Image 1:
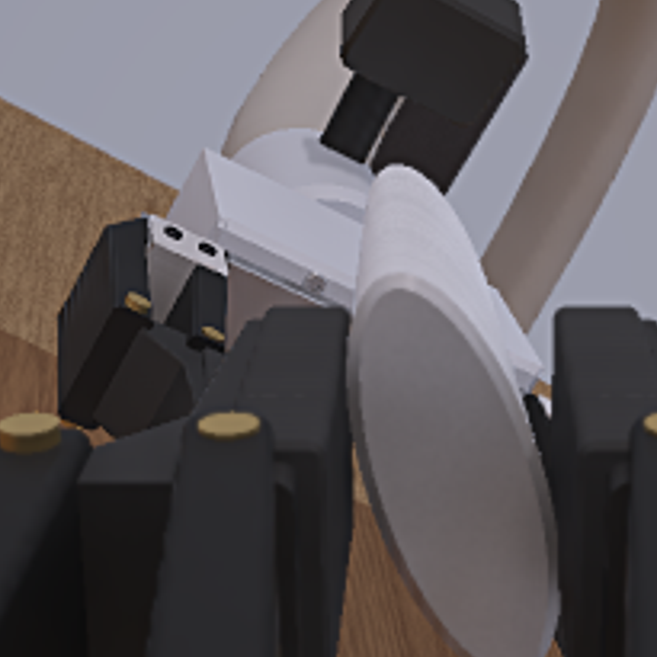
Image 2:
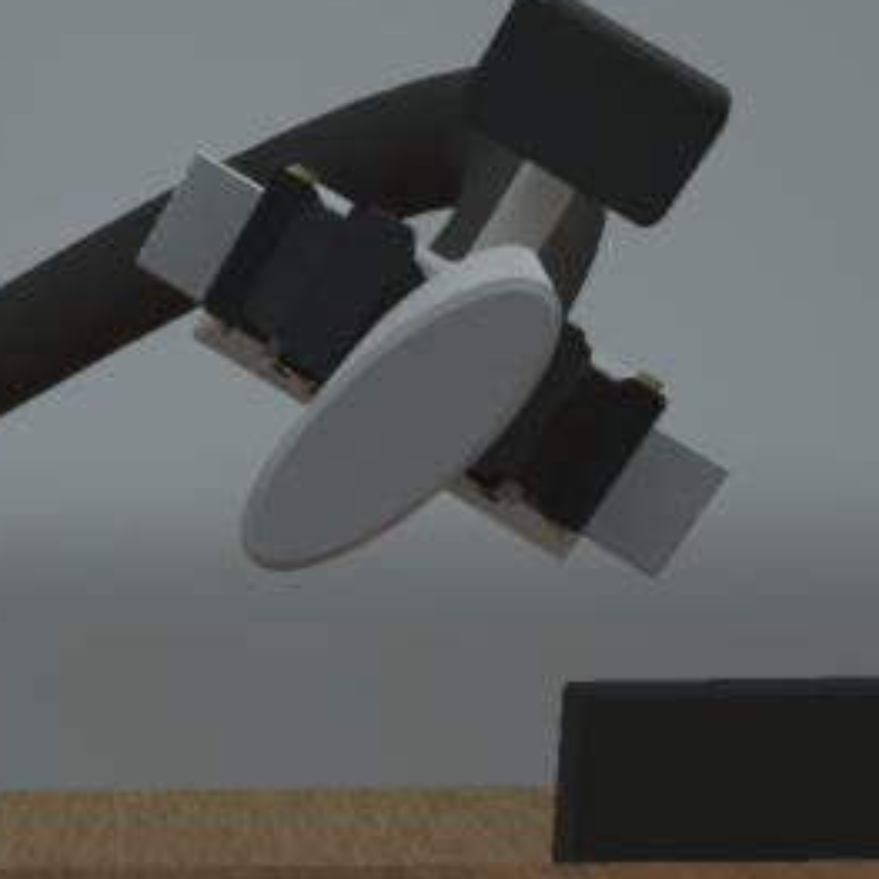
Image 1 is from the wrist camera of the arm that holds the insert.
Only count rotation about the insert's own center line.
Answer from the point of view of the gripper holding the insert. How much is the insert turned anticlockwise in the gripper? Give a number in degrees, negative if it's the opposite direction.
18
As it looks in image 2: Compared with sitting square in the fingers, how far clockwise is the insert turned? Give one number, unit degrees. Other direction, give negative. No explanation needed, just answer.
18
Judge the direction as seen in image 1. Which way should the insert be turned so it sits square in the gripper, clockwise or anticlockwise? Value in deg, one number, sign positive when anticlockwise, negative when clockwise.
-18
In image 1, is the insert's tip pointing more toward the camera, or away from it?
Away
